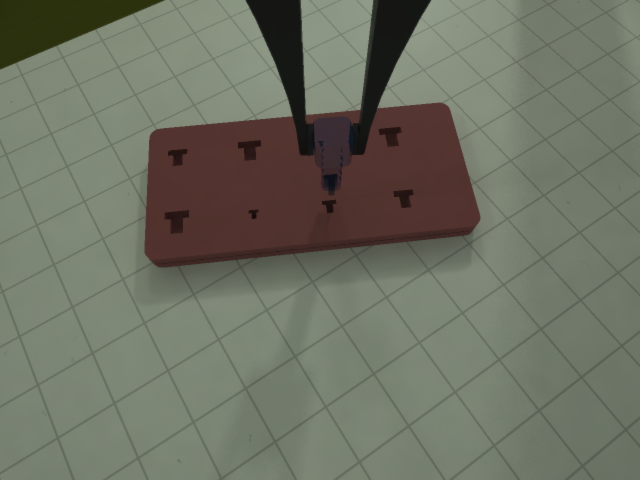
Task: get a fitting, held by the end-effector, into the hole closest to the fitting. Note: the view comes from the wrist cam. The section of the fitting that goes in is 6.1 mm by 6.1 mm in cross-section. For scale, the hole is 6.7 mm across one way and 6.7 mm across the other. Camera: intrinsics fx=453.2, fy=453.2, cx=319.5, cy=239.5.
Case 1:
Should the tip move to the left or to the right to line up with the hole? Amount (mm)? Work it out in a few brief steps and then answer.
Tip at (330, 189), hole at (329, 206)
Gap along the axis ≈ 6.5 mm
Pushed straight in, it lands at (330, 196)
Its miss has a component of 0.5 px to the right
Scale that way ≈ 2.14 px/mm
Offset = 0.5 / 2.14 = 0.2 mm
=> 0.2 mm left
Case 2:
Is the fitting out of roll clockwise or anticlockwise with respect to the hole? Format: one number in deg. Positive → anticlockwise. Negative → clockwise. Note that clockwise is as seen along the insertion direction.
-1
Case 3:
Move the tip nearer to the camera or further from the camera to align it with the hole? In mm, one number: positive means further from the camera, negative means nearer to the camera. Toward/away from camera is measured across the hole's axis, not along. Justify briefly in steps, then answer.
Tip at (330, 189), hole at (329, 206)
Gap along the axis ≈ 6.5 mm
Pushed straight in, it lands at (330, 196)
Its miss has a component of 9.8 px further from the camera
Scale that way ≈ 1.89 px/mm
Offset = 9.8 / 1.89 = 5.2 mm
=> -5.2
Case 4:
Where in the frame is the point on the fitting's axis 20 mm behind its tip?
(331, 165)
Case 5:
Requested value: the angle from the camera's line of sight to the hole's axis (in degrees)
28
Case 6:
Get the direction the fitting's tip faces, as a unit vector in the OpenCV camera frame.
[0.00, 0.40, 0.92]
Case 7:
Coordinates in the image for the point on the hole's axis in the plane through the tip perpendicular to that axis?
(329, 199)
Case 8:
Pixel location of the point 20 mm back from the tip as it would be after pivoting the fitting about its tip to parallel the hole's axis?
(331, 165)
